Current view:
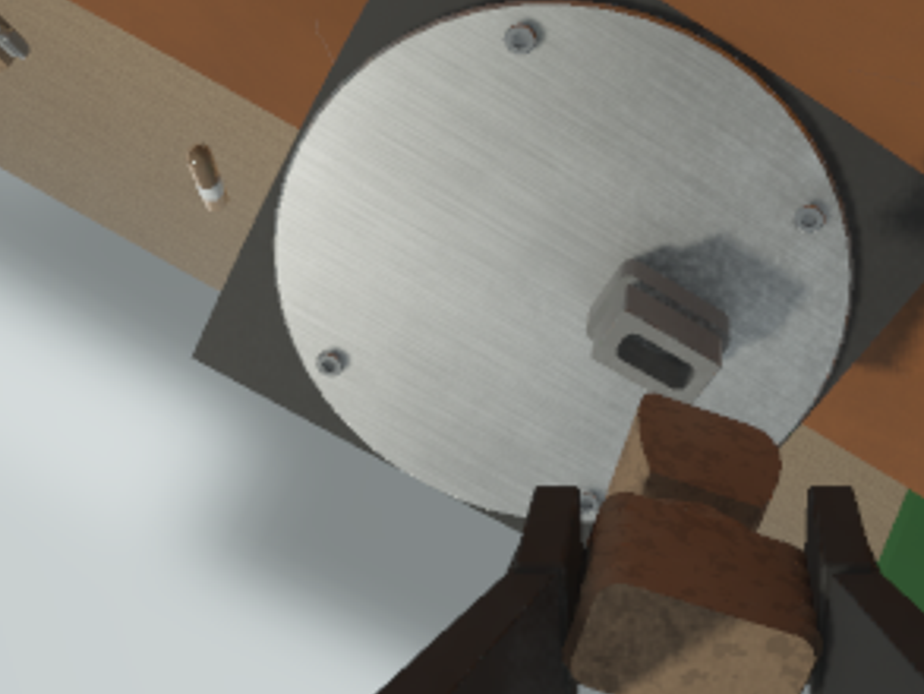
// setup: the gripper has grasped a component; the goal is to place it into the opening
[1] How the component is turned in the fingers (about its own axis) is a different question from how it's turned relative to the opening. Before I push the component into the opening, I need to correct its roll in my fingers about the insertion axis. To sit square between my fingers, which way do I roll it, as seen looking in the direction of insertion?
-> Counterclockwise
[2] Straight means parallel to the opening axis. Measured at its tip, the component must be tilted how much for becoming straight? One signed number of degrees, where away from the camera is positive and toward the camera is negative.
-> -11°
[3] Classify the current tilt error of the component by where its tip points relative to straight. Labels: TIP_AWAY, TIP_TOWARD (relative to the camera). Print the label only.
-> TIP_AWAY
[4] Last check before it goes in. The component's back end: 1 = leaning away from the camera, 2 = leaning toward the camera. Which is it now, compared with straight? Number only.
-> 2
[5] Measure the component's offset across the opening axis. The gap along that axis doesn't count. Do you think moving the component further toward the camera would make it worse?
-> Yes
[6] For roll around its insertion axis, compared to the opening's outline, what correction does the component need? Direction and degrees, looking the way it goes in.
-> Clockwise 14°
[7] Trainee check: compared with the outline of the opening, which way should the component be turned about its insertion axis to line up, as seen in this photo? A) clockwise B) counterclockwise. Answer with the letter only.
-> A
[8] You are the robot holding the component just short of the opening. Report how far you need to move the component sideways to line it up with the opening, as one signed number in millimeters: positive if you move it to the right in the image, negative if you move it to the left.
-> -8.1 mm
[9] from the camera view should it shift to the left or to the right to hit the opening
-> to the left
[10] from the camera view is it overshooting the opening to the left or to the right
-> to the right
